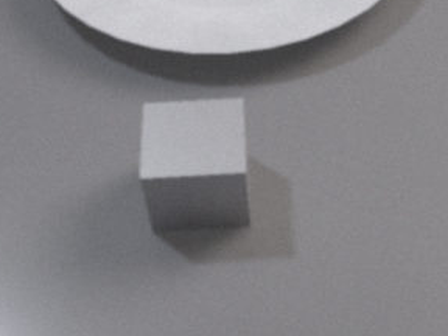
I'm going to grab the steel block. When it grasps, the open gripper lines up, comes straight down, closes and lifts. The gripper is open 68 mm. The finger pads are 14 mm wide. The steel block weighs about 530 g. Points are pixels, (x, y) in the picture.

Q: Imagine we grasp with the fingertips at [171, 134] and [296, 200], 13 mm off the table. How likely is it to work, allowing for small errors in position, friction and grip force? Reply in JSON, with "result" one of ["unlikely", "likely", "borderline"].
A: {"result": "unlikely"}
